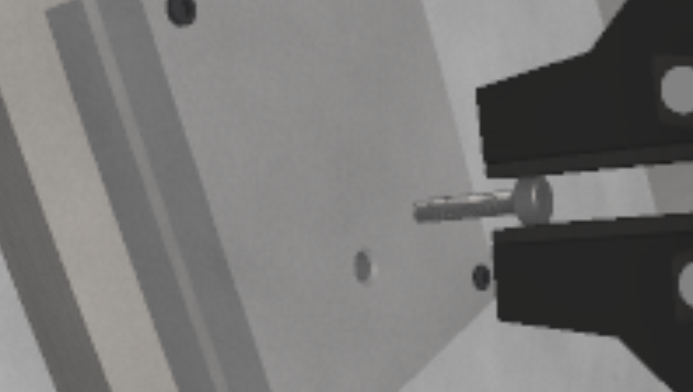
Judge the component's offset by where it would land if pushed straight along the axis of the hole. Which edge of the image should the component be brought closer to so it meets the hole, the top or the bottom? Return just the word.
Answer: bottom

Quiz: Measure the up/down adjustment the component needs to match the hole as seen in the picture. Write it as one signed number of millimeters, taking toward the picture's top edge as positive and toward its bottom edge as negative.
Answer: -7 mm

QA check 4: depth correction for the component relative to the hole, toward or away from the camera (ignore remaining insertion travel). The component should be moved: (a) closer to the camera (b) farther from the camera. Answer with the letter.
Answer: b
